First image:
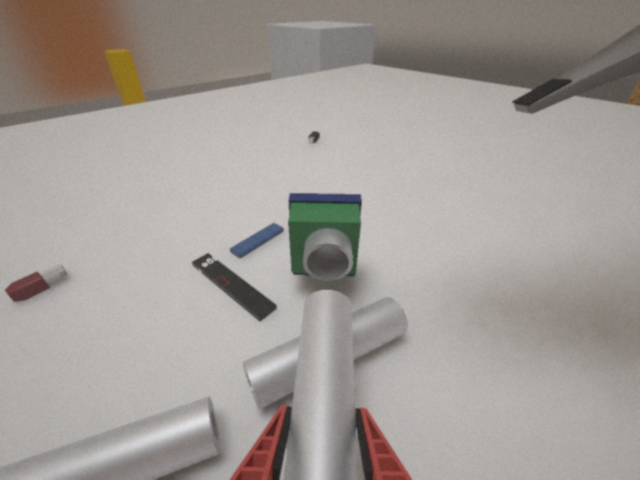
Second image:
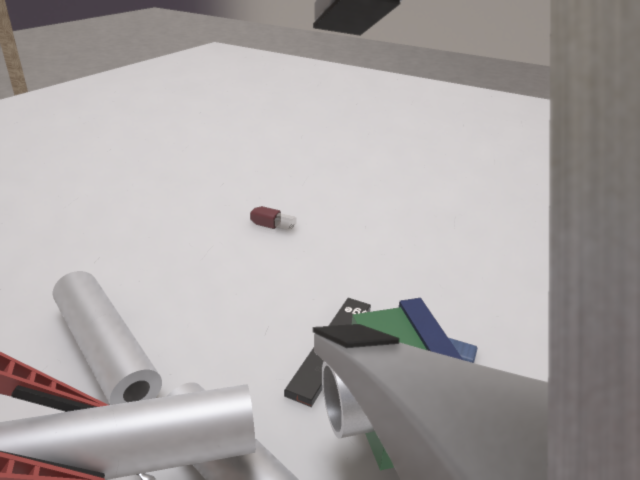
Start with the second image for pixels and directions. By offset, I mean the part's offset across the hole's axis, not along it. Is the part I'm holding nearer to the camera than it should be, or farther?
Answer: It's farther than it should be.
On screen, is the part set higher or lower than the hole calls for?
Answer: lower
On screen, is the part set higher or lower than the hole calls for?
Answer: lower
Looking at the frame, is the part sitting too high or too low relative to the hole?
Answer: Too low
